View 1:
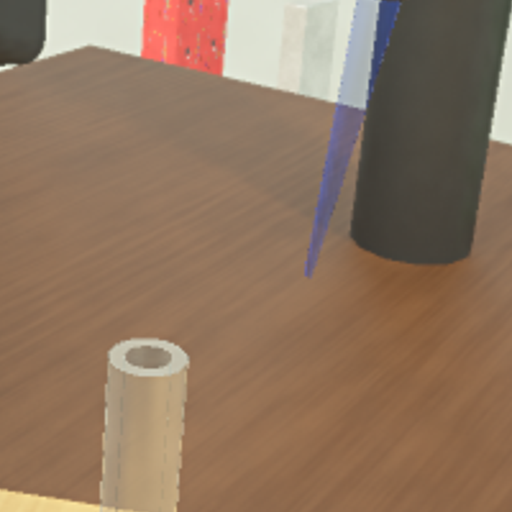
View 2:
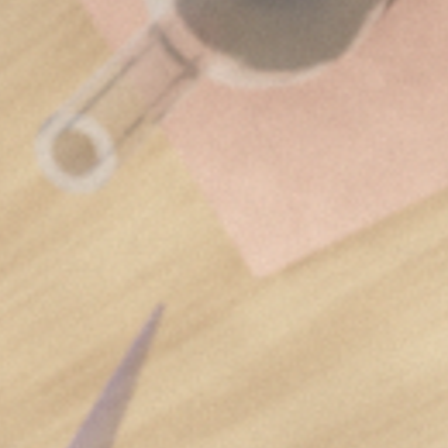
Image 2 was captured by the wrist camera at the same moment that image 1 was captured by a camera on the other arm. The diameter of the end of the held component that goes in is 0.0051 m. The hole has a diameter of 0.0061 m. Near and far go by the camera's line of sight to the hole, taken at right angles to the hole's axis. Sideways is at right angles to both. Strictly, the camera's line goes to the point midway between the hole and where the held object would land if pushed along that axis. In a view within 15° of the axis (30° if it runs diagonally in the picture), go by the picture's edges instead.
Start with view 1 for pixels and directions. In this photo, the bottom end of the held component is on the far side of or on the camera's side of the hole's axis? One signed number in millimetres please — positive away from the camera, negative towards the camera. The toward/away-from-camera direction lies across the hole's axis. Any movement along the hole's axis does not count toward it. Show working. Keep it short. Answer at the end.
View 1: tip at (307, 275), hole at (148, 357)
View 2: tip at (161, 306), hole at (74, 153)
Let g be the gap along the axis, d the offset away from view 1's camera, and s the offset to the right in view 1
s ≈ 19.1 mm
In view 1 it looks 11.3 mm out along the axis: 0.88 g + 0.47 d - 0.03 s = 11.3
In view 2 it looks 4.9 mm out along the axis: 0.53 g - 0.85 d + 0.02 s = 4.9
Solving: g = 12.3 mm, d = 2.3 mm
Final answer: 2.3
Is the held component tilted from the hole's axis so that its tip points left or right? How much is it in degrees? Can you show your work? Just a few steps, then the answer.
Tip at (307, 275)
30 mm back along its center line: (366, 47)
If it were straight, that would be at (333, 42)
The difference has a component of 33.2 px right
At about 8.56 px/mm, that's 33.2 / 8.56 = 3.9 mm
Its rear end leans asin(3.9 / 30) = 7° that way, so its tip points left
Final answer: 7° left
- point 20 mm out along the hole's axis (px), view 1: (157, 211)
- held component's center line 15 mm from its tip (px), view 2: (124, 380)
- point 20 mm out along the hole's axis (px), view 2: (4, 223)
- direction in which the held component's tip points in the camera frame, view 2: [0.37, -0.64, 0.67]
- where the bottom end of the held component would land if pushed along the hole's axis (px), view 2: (198, 260)
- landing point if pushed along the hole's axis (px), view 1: (298, 361)
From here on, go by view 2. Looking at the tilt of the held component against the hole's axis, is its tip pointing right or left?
left
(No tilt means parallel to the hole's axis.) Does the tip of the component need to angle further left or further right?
Further right
